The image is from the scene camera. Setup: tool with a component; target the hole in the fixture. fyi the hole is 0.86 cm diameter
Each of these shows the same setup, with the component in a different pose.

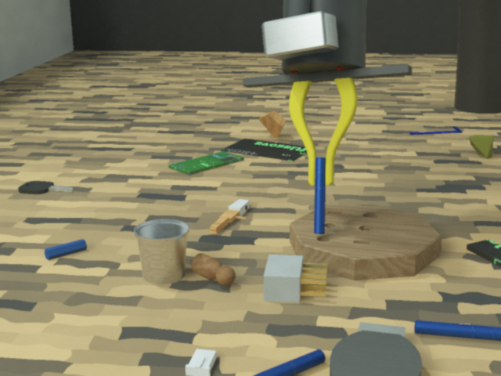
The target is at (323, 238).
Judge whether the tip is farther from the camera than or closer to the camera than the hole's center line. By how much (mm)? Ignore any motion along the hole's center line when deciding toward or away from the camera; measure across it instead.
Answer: farther, 1.3 mm
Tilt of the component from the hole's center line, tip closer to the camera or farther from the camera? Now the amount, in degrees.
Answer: closer, 22°
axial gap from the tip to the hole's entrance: 2.9 mm

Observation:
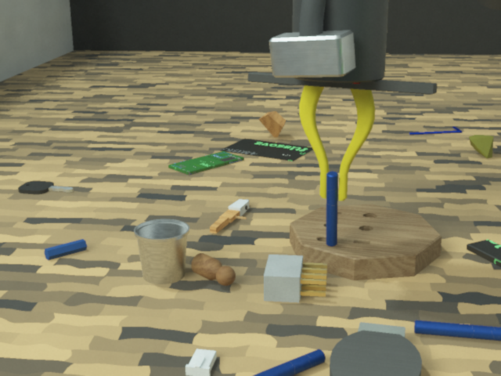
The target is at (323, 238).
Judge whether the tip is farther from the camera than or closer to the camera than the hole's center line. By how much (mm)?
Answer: closer, 11.7 mm
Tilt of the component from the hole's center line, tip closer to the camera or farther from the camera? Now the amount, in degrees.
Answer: farther, 8°
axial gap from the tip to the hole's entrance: 1.0 mm
